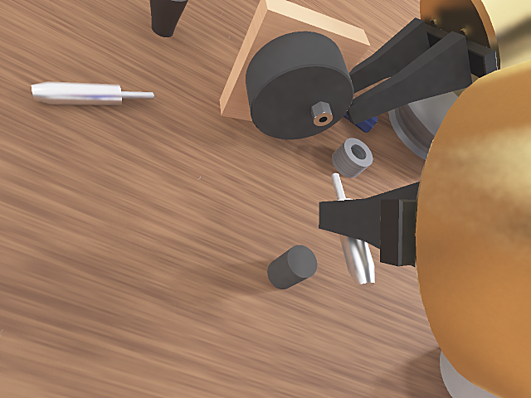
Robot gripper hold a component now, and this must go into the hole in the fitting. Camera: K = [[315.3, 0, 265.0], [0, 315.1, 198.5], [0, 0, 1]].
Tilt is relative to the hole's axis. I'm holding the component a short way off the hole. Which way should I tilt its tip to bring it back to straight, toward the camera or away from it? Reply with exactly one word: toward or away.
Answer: toward

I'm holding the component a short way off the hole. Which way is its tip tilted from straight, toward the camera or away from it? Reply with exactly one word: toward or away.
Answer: away

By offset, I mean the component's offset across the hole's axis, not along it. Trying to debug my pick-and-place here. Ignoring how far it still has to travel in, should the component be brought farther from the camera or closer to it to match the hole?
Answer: Closer

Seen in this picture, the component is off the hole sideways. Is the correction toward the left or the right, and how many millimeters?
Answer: Toward the right, 2.1 mm
